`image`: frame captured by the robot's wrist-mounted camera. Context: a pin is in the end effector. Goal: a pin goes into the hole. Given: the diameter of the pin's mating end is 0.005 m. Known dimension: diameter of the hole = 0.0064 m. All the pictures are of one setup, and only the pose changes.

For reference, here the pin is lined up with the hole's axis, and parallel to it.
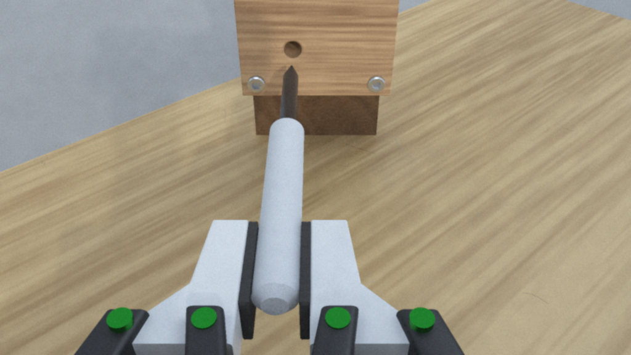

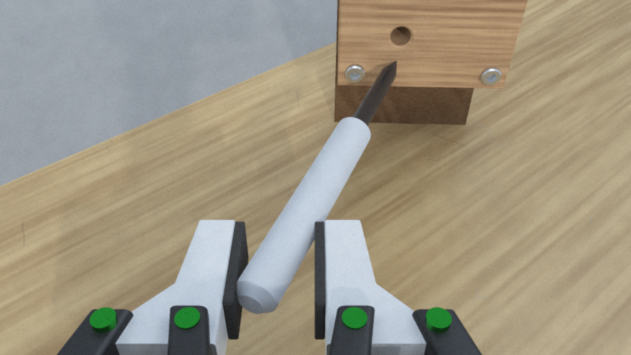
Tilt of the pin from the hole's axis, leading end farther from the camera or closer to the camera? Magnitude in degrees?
5° farther
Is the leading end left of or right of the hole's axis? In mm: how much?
3 mm left
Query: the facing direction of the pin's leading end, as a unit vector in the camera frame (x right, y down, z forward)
[0.39, -0.63, 0.67]

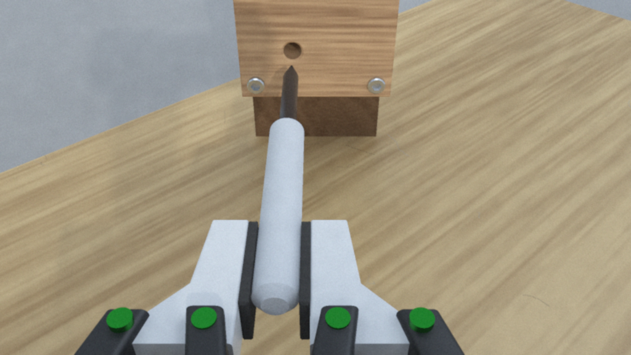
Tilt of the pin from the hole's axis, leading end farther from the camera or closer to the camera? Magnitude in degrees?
0°
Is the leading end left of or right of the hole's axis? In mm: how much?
0 mm
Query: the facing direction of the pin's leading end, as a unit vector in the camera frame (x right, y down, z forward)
[0.00, -0.63, 0.77]

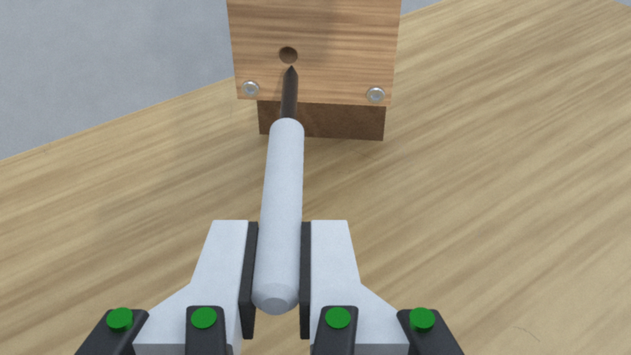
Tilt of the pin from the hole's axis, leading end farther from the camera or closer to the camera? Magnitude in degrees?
4° farther
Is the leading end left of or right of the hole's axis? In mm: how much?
2 mm right
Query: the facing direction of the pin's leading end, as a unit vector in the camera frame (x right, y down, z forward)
[0.00, -0.63, 0.77]

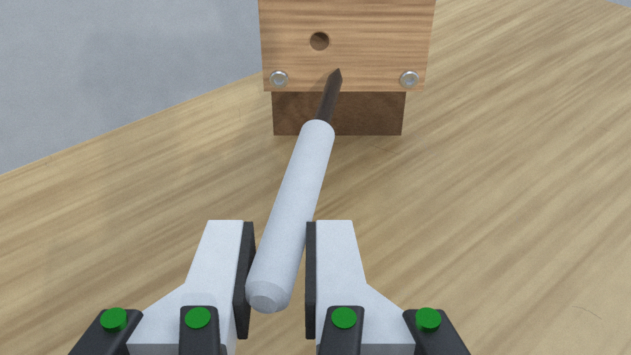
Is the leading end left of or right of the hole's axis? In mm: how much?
6 mm right
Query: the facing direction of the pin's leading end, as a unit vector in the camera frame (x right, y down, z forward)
[0.18, -0.62, 0.76]

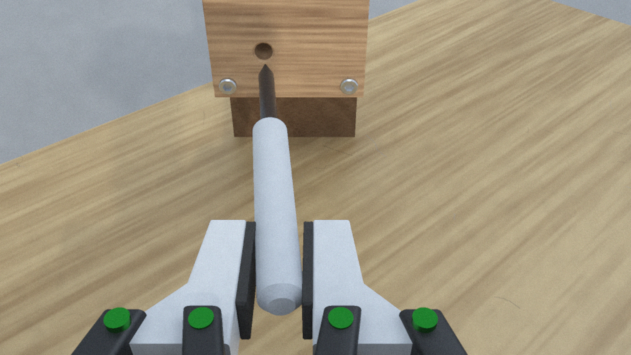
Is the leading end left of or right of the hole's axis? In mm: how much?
1 mm right
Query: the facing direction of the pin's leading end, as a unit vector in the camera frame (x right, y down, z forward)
[-0.10, -0.64, 0.76]
